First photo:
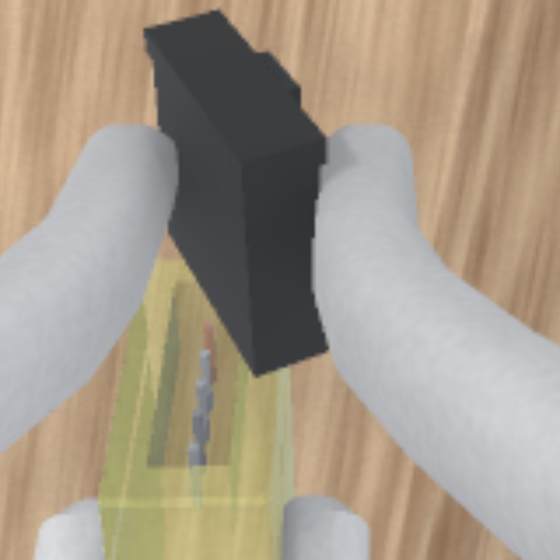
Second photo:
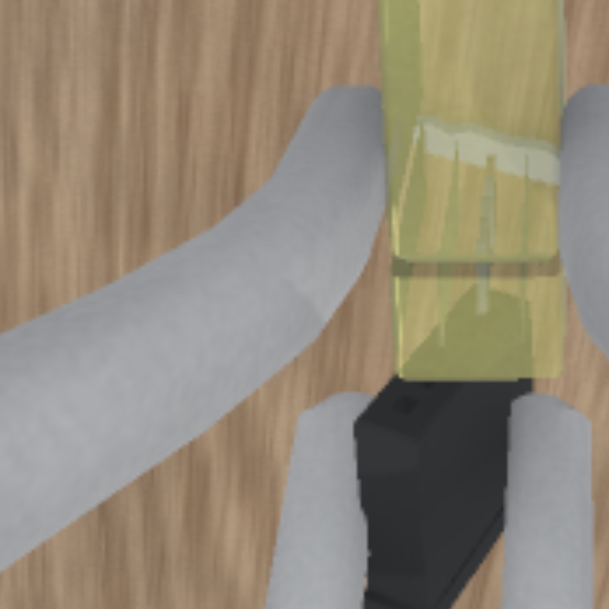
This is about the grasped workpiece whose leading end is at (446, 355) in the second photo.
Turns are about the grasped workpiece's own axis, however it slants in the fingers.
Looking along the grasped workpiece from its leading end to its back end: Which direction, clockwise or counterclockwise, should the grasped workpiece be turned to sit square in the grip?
counterclockwise
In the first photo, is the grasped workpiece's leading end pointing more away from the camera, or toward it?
away
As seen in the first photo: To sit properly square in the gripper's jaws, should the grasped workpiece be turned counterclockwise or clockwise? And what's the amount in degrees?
clockwise, 25.7 degrees
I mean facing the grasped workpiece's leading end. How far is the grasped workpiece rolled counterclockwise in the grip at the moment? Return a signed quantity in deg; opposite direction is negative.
-25.7
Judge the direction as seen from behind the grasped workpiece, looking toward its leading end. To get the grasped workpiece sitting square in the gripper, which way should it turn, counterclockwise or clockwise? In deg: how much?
clockwise, 25.7 degrees
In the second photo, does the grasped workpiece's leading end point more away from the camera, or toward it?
toward
